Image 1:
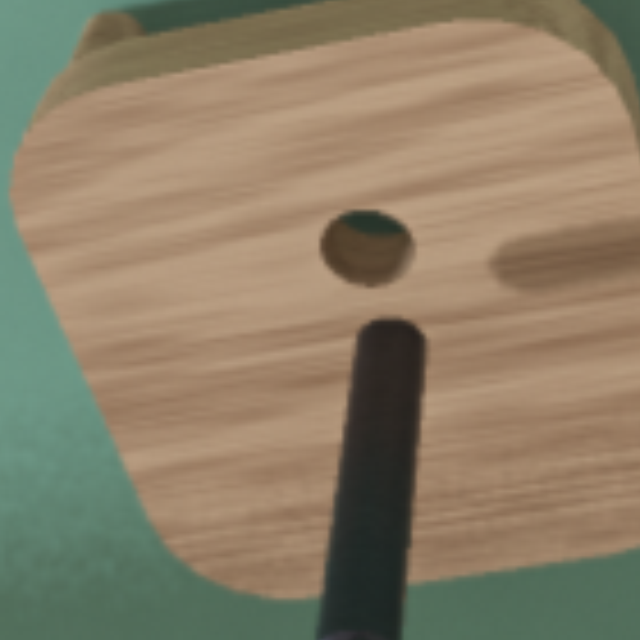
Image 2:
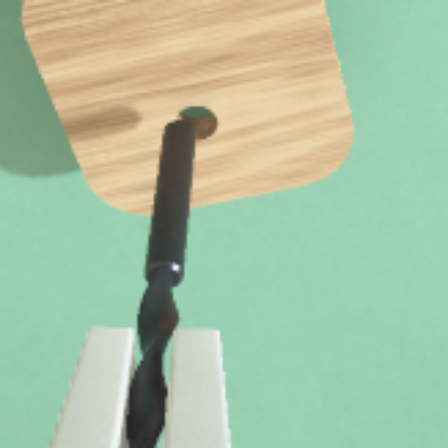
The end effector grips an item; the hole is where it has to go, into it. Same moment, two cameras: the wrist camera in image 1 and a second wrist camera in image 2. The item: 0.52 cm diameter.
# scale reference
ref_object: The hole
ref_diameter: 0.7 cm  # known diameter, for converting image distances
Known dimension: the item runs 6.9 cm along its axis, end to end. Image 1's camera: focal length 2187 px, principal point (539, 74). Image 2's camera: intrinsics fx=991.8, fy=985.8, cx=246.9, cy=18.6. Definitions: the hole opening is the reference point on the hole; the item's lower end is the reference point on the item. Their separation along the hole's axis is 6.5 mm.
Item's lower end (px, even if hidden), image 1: (392, 341)
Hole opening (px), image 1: (367, 248)
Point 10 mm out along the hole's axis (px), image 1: (351, 335)
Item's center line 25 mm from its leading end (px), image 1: (363, 596)
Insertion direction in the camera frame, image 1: [0.04, -0.53, 0.85]
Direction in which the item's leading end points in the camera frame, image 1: [0.01, -0.52, 0.85]
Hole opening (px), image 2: (196, 123)
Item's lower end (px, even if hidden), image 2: (180, 131)
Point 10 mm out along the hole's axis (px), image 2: (194, 161)
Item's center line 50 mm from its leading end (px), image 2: (149, 404)
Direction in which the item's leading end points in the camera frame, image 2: [0.01, -0.52, 0.85]
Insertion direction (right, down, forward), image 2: [-0.02, -0.50, 0.86]
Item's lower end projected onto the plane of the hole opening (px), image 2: (181, 107)
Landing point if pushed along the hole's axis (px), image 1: (400, 285)
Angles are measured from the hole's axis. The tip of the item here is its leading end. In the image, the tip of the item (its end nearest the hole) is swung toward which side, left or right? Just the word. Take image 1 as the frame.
left
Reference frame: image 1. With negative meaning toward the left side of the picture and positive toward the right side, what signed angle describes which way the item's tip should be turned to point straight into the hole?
+2°
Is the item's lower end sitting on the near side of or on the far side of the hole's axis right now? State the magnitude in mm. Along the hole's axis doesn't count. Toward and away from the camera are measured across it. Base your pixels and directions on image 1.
Far side, 2.8 mm
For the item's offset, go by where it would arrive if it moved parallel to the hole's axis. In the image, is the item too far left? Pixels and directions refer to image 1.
No
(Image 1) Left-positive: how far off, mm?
-2.8 mm
